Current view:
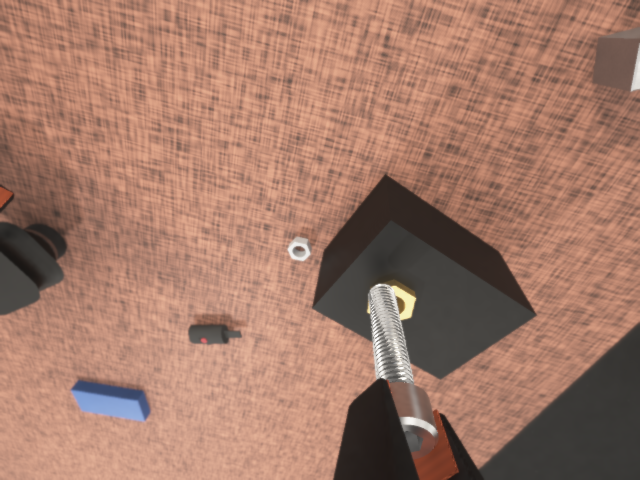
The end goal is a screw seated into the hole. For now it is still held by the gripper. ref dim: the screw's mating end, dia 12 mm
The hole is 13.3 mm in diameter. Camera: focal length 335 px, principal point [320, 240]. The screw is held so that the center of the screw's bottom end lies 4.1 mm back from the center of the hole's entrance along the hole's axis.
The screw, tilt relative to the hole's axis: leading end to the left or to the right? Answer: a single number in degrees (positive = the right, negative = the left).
-4
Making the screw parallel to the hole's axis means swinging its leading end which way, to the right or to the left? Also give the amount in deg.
4 deg right
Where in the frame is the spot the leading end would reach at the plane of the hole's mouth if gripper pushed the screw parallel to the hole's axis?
[381, 288]
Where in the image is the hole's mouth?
[391, 306]
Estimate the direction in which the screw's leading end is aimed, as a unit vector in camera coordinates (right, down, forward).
[0.07, -0.47, 0.88]
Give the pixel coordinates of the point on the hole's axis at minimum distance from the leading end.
[391, 312]
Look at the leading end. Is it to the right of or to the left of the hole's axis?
left
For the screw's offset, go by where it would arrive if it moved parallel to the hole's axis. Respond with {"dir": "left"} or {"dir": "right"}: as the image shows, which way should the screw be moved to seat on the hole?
{"dir": "right"}
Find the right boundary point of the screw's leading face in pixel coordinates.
[394, 293]
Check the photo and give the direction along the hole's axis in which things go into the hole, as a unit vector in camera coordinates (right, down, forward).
[0.12, -0.53, 0.84]
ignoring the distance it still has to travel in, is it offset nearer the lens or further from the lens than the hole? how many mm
nearer the lens, 11.0 mm
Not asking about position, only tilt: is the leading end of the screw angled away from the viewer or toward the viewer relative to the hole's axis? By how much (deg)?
3 deg away
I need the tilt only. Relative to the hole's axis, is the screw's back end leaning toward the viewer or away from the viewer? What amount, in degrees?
3 deg toward
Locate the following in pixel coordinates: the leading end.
[381, 294]
